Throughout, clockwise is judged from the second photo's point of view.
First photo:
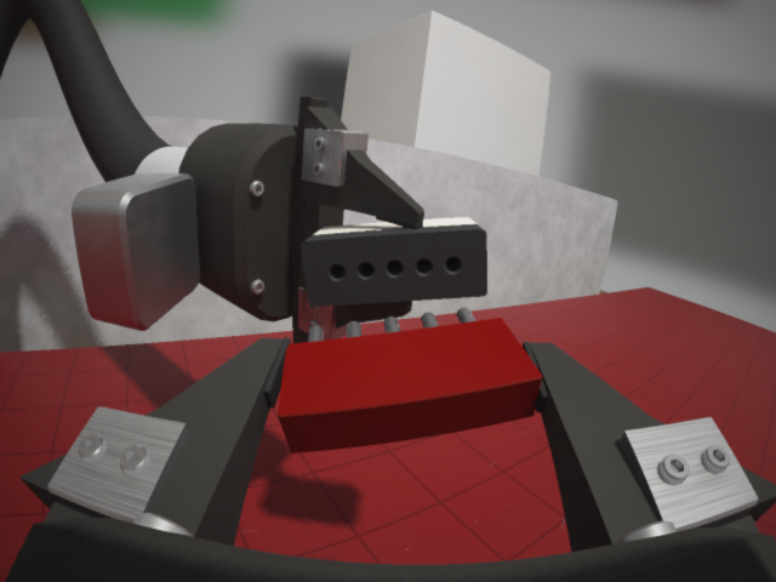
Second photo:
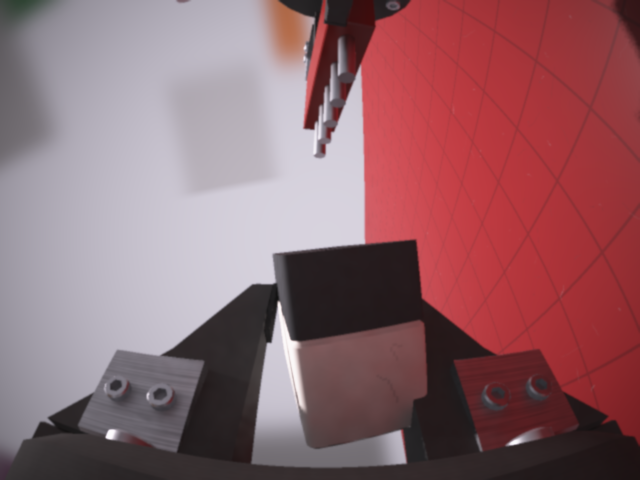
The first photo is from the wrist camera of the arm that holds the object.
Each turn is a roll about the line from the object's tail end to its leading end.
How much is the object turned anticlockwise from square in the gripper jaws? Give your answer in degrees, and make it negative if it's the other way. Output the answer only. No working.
-3
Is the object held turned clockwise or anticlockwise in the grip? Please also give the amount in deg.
clockwise, 3°
